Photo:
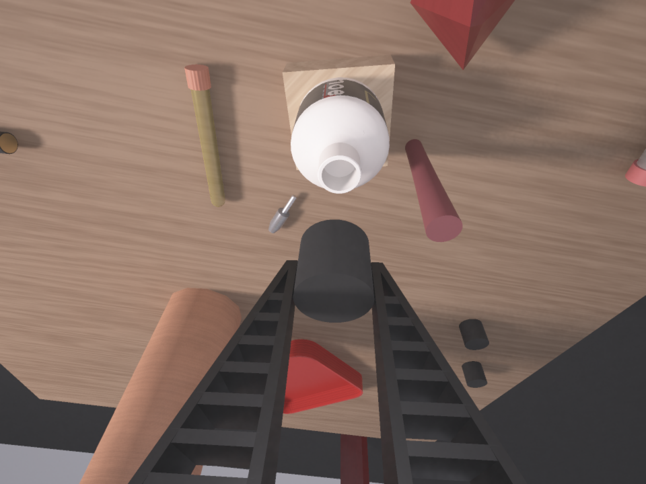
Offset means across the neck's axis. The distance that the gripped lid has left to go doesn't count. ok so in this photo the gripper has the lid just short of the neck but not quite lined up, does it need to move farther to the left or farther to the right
farther to the right
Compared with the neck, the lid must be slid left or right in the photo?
Right
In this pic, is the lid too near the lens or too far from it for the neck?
Too far
